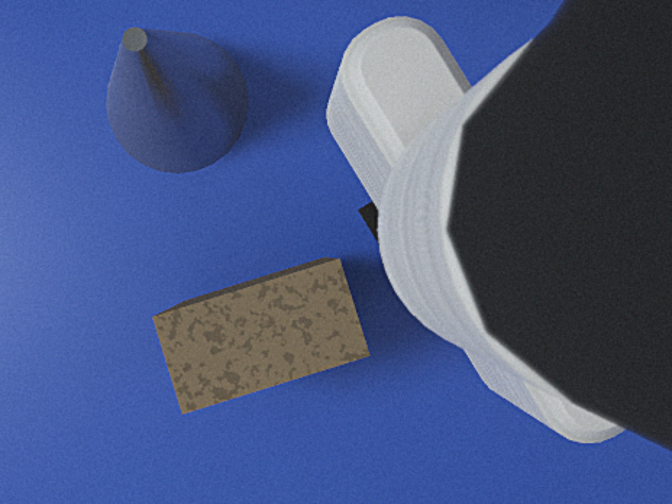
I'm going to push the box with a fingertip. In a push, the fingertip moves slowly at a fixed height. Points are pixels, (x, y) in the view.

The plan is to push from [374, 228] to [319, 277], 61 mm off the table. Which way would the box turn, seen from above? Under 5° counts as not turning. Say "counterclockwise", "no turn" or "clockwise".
no turn
